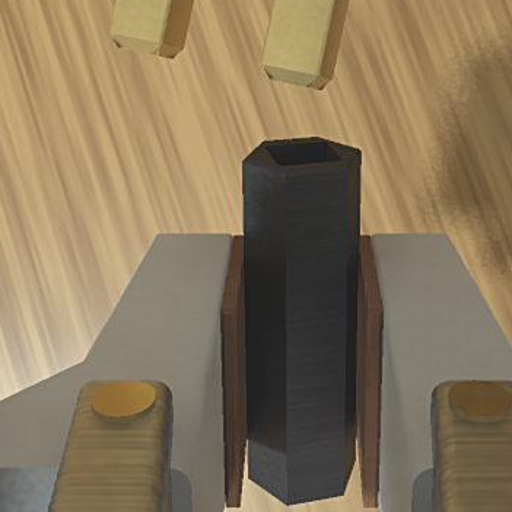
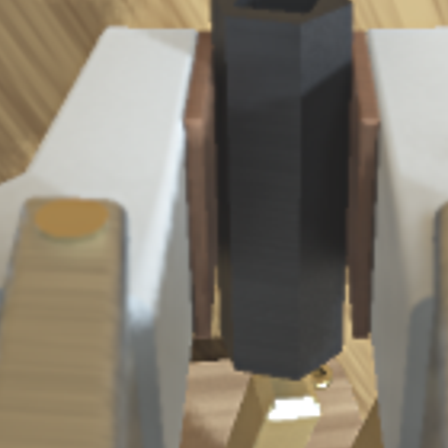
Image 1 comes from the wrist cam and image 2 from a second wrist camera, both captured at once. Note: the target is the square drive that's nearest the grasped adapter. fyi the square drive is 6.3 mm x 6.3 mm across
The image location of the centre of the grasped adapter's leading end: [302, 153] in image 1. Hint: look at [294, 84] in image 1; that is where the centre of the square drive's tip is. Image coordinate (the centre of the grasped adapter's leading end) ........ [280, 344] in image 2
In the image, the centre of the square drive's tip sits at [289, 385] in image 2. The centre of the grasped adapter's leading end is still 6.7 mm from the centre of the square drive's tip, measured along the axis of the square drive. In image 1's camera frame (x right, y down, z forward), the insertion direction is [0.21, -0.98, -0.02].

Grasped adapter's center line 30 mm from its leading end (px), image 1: [302, 407]
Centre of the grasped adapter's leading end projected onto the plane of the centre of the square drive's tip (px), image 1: [316, 89]

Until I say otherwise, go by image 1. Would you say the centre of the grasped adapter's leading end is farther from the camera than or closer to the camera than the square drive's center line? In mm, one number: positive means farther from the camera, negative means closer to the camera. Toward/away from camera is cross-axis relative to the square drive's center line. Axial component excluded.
0

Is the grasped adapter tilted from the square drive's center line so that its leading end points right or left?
Left

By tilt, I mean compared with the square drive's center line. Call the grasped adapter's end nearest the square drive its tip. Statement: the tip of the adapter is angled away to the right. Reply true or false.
false
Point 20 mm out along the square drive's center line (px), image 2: [335, 270]

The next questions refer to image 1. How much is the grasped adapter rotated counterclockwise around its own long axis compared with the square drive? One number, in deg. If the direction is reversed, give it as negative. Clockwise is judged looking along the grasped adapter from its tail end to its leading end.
-31.3

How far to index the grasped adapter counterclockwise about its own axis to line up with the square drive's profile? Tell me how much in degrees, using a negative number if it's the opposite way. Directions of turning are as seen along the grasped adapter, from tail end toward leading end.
31.3

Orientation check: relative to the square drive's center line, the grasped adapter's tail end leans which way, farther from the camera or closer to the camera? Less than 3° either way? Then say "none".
Farther
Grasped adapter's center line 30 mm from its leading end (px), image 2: [280, 80]
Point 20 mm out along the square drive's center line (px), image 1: [253, 274]
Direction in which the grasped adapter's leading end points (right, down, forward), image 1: [0.00, -0.96, -0.27]
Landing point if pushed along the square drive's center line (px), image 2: [267, 379]
